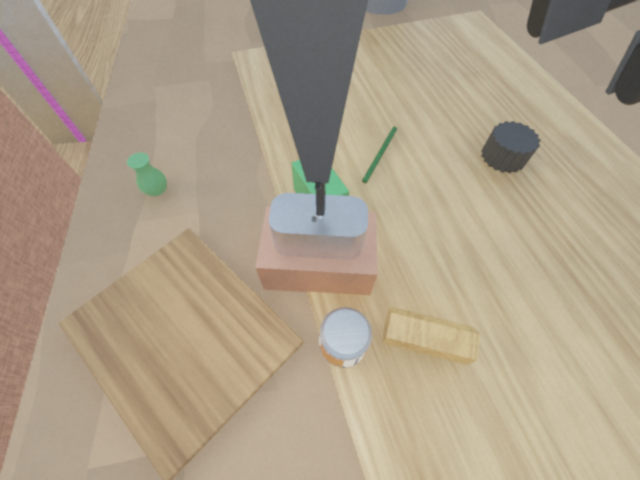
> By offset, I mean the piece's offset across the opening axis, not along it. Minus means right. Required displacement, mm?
3.4 mm
